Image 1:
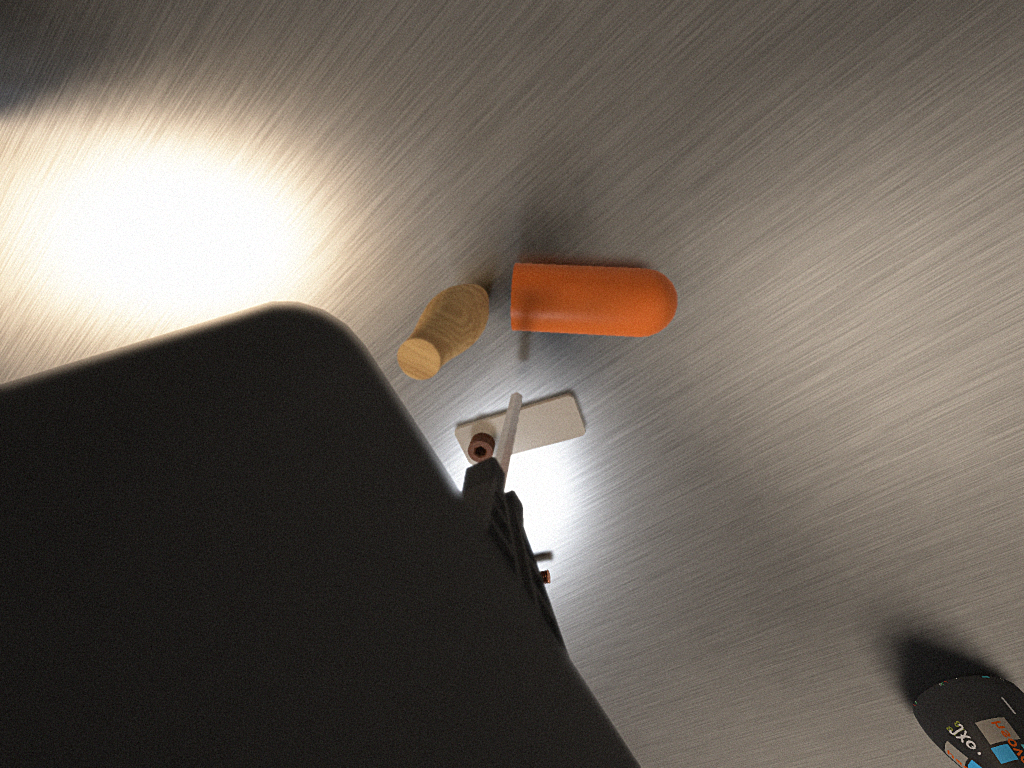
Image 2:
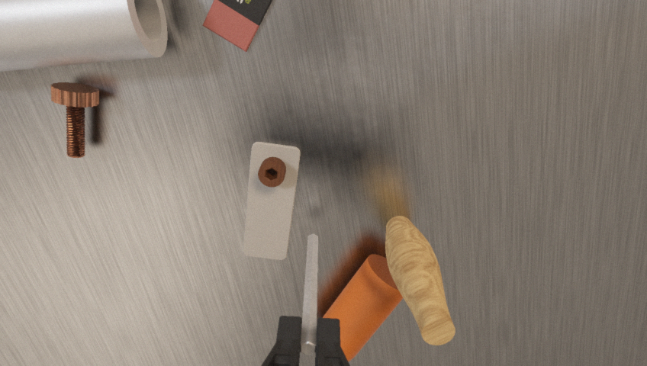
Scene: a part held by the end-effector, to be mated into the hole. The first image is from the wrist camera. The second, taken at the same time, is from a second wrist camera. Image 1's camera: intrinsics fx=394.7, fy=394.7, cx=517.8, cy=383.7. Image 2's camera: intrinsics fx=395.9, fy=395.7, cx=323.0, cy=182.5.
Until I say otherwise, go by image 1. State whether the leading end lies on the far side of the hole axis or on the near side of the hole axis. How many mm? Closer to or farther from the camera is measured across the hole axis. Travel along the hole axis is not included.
near side, 38 mm

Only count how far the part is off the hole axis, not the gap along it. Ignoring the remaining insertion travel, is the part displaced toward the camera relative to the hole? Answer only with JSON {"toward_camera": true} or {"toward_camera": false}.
{"toward_camera": true}

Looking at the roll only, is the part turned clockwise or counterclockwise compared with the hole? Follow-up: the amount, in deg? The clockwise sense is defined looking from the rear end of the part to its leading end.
counterclockwise, 5°

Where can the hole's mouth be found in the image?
(480, 452)

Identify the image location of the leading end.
(516, 397)

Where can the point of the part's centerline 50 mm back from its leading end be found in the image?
(503, 457)

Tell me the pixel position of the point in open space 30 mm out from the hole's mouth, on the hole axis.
(468, 488)

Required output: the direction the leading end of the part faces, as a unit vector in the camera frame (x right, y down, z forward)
[0.09, -0.40, 0.91]

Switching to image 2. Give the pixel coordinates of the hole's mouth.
(271, 174)

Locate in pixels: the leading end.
(312, 238)

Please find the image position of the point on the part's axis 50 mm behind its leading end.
(310, 299)

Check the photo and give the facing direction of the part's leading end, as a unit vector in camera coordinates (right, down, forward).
[0.00, -0.37, 0.93]

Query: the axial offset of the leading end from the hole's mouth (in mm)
4 mm

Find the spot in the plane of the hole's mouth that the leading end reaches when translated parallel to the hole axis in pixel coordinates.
(313, 234)

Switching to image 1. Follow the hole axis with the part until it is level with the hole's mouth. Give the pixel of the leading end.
(517, 393)
